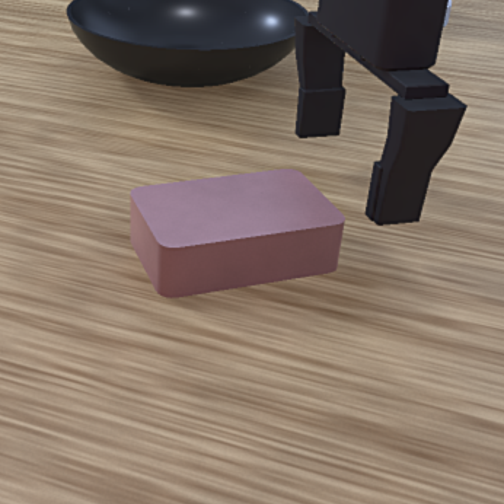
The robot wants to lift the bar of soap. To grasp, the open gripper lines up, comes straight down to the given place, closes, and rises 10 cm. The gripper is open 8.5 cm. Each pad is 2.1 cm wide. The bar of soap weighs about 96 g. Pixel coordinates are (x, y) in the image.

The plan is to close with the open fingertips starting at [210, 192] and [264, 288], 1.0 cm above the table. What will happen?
It's held firmly, and lifts cleanly.
